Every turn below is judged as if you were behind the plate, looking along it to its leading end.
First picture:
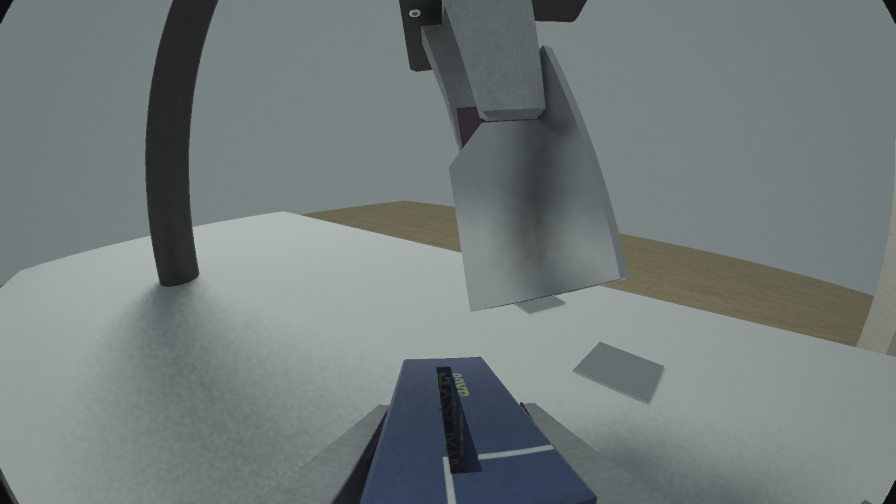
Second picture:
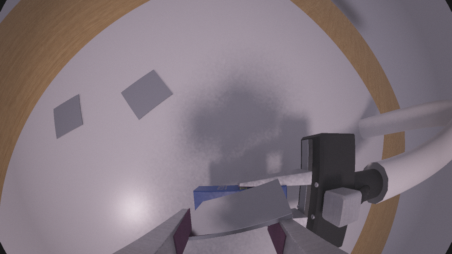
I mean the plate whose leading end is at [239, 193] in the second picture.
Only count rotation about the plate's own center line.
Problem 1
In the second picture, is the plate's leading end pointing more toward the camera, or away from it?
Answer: Away
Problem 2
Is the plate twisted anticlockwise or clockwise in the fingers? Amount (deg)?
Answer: 21° anticlockwise
